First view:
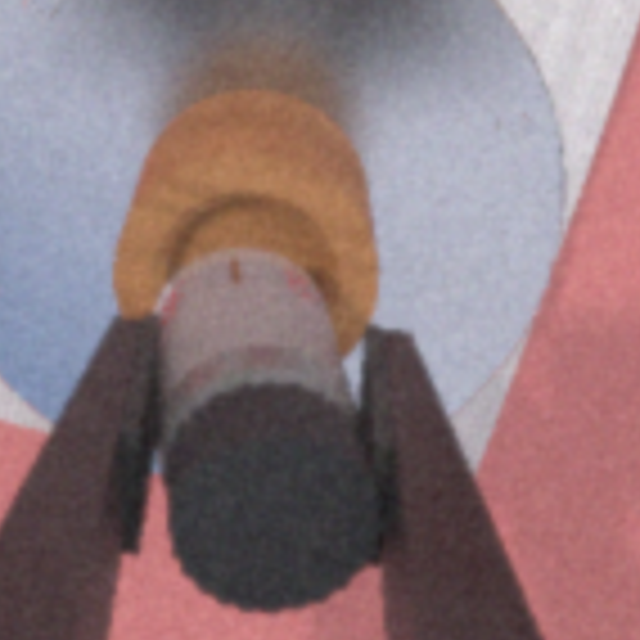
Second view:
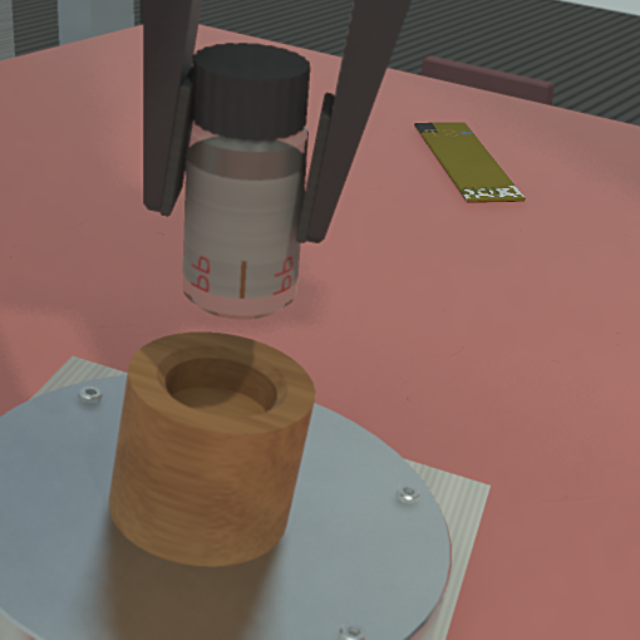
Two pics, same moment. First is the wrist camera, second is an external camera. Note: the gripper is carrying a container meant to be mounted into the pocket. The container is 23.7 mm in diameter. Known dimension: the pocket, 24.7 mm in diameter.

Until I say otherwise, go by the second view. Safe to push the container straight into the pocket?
Not yet. Tilt the container's rear end 7 degrees right, pivoting on its leading end. Shift the container 4 mm to the far side. Then push it straight in.
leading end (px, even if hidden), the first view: (238, 322)
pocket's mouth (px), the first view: (245, 280)
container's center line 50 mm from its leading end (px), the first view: (274, 521)
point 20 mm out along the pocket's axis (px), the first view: (240, 337)
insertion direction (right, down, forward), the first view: [0.01, -0.39, 0.92]
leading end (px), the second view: (239, 296)
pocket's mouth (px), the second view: (223, 379)
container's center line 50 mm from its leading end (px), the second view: (251, 67)
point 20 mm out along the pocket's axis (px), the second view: (237, 300)
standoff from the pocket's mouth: 23 mm
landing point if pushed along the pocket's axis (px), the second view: (222, 388)
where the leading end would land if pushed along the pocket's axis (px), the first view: (245, 259)

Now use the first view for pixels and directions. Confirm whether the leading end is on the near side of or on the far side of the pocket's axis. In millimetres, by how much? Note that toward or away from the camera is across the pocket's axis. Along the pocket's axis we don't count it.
near side, 4 mm

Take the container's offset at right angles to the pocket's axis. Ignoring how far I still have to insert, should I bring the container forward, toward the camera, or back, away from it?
I should bring it back.

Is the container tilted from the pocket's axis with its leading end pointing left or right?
left

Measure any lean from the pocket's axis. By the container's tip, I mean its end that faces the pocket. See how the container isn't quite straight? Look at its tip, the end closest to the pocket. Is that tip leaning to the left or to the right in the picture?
Left

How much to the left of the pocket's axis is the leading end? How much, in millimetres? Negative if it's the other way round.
0
